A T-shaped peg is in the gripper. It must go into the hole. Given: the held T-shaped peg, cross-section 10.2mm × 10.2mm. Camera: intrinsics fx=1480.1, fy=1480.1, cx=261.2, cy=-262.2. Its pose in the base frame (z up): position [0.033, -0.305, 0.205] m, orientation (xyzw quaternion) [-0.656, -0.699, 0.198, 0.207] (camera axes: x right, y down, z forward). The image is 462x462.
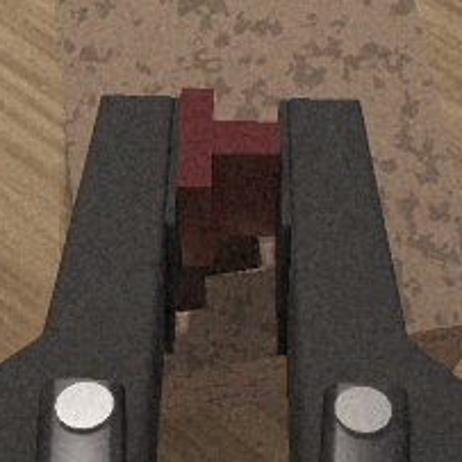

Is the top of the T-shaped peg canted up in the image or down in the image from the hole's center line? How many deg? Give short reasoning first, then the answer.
Leading end at [229, 220]
20 mm back along its center line: [229, 157]
If it were straight, that would be at [231, 167]
The difference has a component of 9.7 px up in the image
At about 9.61 px/mm, that's 9.7 / 9.61 = 1.0 mm
Its top leans asin(1.0 / 20) = 3° that way, so its leading end points down in the image
Answer: Up, 3°
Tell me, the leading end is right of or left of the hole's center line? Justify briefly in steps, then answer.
Leading end at [229, 220], hole at [210, 253]
Gap along the axis ≈ 3.5 mm
Pushed straight in, it lands at [228, 229]
Its miss has a component of 18.1 px right
Scale that way ≈ 8.63 px/mm
Offset = 18.1 / 8.63 = 2.1 mm
Answer: Right
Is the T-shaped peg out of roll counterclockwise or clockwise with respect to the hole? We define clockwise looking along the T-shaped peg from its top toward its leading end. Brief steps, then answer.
Across its leading end, its midline runs from [184, 220] to [273, 221]
Matched to the hole, that would run from [184, 227] to [273, 213]
So it's rolled about 10° clockwise
Answer: Clockwise
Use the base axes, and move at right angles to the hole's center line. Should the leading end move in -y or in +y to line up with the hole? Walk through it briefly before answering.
Move right ≈ -2.1 mm, along [-0.05, 1.00, 0.00]
Move down in the image ≈ 2.8 mm, along [1.00, 0.05, 0.00]
y: -2.1 × 1.0 + 2.8 × 0.05 = -2.0 mm
Answer: -y
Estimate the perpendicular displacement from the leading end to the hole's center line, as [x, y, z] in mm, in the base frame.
[2.9, -1.9, 0.0]
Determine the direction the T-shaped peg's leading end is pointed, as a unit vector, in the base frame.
[0.05, 0.01, -1.00]
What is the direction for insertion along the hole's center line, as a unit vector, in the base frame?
[0.00, 0.00, -1.00]
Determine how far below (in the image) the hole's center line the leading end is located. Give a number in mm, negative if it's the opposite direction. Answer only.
-2.8
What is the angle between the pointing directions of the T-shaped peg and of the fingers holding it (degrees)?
59°
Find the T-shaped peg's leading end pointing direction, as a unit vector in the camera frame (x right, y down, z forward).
[-0.02, 0.59, 0.81]
